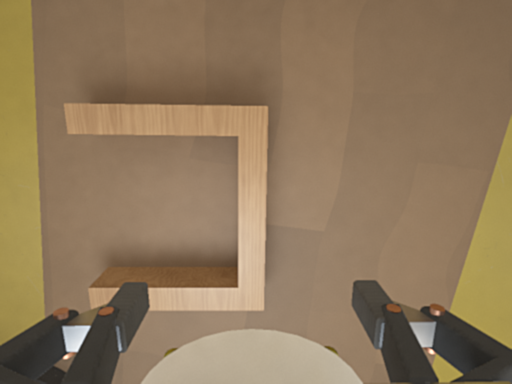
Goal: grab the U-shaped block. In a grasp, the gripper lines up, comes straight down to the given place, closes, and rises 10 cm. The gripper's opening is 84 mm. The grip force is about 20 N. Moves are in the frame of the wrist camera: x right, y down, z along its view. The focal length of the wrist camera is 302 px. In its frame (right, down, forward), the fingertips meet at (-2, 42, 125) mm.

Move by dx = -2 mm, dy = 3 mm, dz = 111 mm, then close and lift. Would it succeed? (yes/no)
yes
